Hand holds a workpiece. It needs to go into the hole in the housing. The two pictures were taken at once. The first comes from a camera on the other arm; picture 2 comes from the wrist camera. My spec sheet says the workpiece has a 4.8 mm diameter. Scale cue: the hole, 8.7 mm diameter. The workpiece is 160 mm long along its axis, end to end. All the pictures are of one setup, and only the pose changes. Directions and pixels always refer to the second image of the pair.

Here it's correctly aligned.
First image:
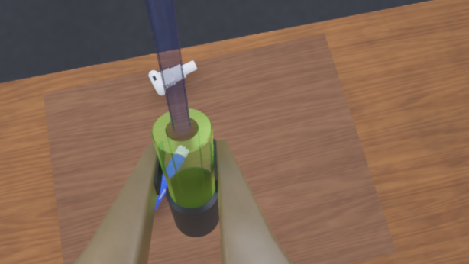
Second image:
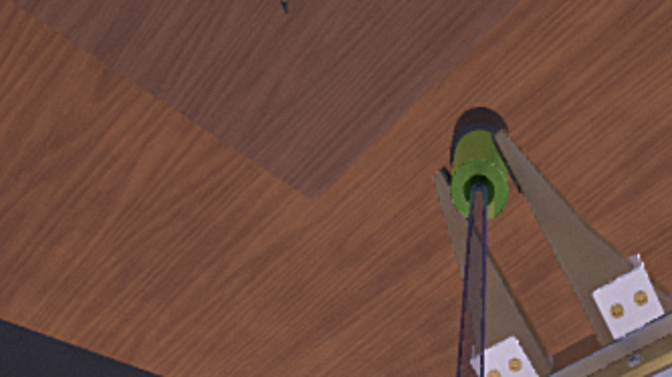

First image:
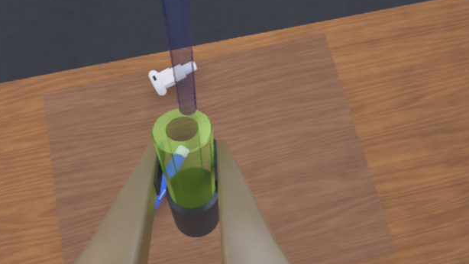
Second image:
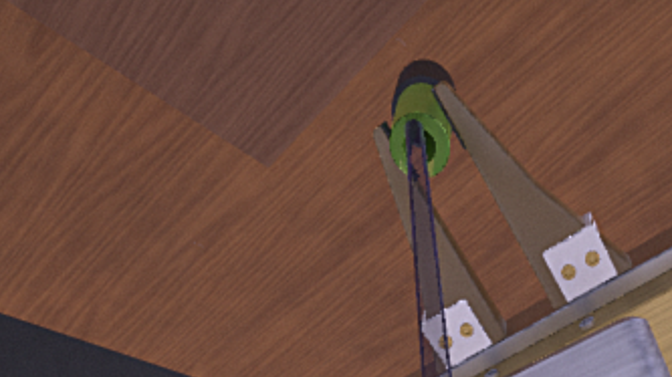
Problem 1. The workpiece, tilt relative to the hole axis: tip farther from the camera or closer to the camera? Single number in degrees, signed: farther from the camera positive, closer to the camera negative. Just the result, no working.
-3
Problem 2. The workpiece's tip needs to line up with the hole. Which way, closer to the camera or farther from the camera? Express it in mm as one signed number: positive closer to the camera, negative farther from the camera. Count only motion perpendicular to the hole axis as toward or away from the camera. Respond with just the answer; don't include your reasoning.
-4.5
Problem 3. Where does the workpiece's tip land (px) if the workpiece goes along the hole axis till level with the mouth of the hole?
(414, 126)

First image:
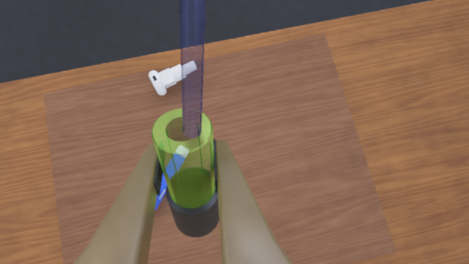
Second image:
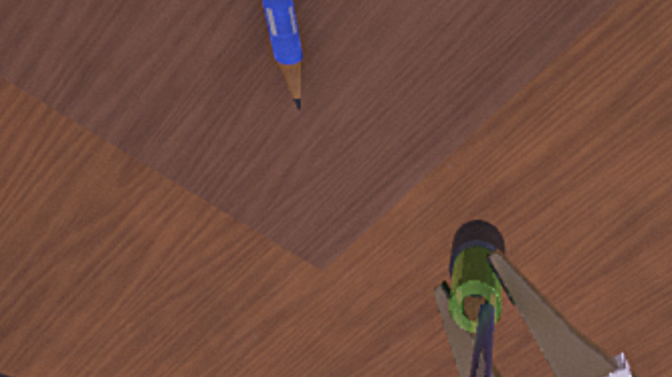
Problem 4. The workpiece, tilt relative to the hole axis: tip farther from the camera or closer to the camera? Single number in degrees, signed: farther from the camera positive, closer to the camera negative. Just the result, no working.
11
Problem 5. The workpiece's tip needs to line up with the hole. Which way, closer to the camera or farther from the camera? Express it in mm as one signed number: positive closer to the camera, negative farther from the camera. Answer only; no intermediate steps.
0.3
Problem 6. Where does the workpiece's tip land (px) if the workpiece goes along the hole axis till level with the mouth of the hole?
(487, 309)

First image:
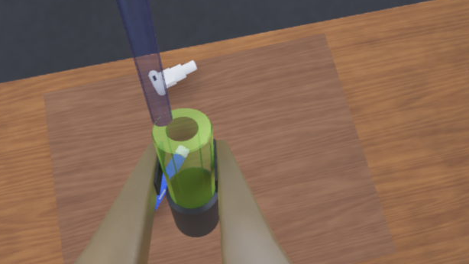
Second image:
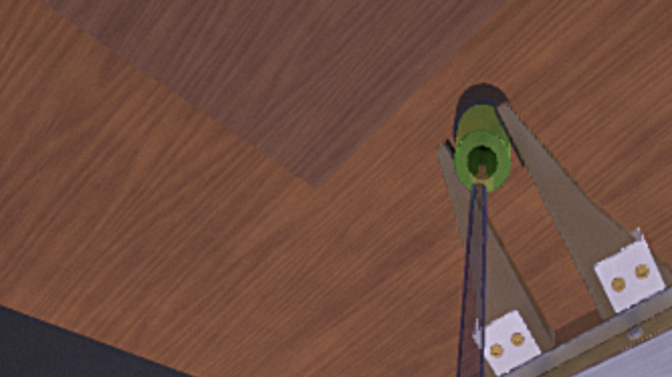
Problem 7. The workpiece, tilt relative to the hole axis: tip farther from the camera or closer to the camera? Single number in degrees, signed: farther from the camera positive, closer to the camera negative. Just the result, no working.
0
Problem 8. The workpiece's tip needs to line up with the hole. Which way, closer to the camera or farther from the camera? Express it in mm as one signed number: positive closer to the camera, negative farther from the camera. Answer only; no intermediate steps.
5.2
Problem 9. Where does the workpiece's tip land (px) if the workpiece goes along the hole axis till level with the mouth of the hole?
(479, 182)

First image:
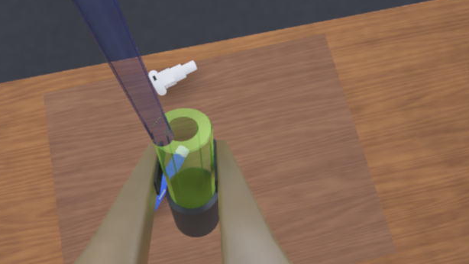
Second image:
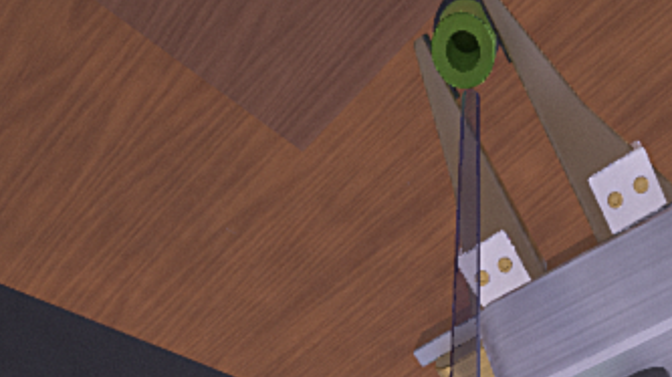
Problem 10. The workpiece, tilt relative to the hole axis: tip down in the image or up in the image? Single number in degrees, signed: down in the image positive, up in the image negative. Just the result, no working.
-9
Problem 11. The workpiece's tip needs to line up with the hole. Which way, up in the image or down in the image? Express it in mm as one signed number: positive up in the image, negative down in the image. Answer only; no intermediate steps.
9.0
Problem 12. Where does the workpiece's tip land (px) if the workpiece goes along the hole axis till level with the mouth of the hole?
(471, 93)
